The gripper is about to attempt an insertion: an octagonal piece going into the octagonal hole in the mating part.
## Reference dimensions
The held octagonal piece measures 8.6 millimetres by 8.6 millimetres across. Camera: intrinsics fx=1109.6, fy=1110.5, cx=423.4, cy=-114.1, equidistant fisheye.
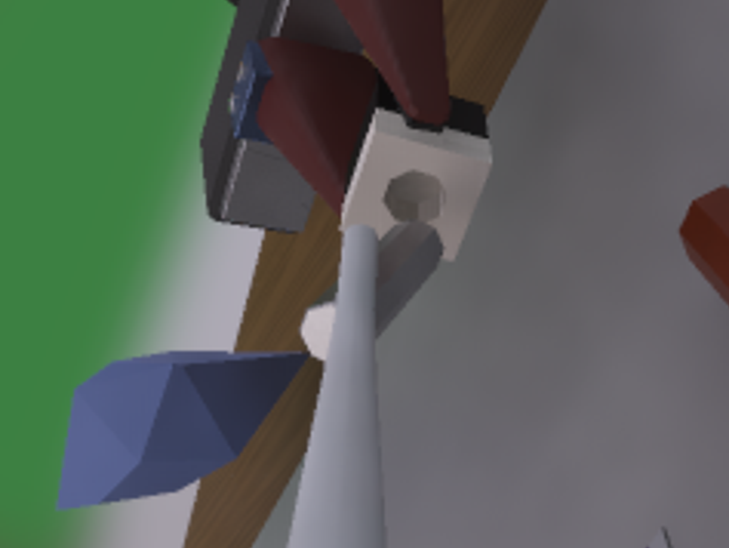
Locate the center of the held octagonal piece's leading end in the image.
(416, 245)
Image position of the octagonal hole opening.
(415, 198)
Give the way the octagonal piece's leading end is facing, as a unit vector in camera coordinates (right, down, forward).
[0.30, -0.03, 0.95]
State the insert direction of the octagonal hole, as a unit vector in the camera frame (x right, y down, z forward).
[-0.01, -0.23, 0.97]
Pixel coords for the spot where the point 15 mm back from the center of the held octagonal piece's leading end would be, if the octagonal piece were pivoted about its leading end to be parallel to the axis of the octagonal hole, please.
(416, 300)
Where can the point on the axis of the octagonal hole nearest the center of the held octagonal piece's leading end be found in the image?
(415, 236)
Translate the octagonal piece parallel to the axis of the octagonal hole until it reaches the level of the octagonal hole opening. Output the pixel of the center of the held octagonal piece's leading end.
(416, 206)
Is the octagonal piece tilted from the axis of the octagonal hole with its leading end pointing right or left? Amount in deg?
Right, 18 degrees
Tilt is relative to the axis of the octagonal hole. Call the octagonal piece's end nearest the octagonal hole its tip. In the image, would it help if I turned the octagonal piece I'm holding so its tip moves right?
No
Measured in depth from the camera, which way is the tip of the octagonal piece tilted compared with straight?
Away from the camera
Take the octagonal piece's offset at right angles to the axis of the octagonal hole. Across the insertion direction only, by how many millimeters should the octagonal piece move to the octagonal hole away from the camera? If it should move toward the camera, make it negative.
-2 mm
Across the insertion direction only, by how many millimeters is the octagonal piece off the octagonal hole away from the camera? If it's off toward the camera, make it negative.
+2 mm
